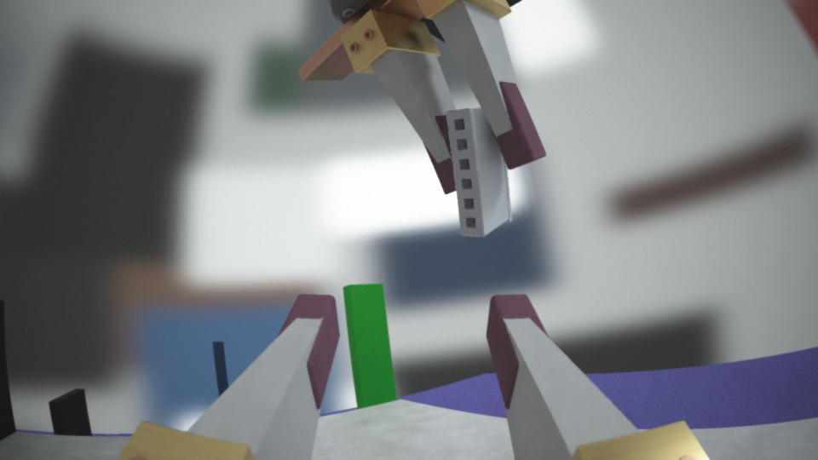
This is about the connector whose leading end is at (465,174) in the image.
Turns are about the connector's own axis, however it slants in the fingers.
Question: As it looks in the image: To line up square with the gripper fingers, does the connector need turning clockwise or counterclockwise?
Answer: Counterclockwise

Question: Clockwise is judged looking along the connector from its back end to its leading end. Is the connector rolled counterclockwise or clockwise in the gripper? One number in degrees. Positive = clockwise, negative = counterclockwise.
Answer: -17.8

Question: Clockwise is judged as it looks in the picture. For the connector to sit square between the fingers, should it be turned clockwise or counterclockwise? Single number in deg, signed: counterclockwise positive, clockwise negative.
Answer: +17.8

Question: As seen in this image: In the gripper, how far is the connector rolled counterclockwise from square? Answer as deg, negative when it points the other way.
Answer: -17.8
